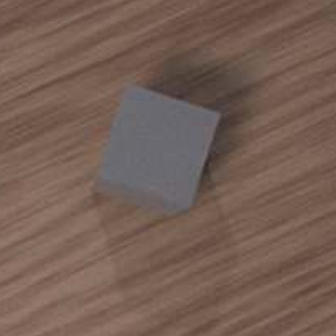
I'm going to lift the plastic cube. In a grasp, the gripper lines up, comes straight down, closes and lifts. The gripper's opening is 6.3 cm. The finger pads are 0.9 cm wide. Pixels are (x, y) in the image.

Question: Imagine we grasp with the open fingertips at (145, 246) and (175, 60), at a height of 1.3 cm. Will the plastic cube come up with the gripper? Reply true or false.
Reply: true
